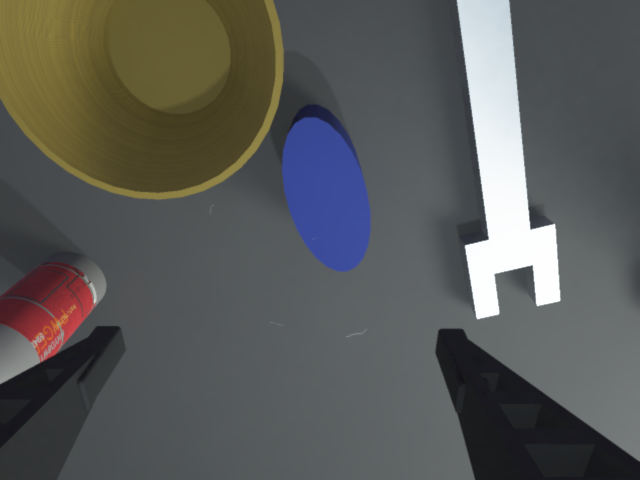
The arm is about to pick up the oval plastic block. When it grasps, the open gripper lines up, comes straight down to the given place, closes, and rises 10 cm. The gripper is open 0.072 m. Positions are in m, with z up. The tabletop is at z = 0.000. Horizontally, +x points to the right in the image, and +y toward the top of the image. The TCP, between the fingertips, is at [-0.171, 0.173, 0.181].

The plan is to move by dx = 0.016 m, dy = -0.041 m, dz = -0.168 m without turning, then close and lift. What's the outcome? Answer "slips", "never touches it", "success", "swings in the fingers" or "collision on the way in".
success
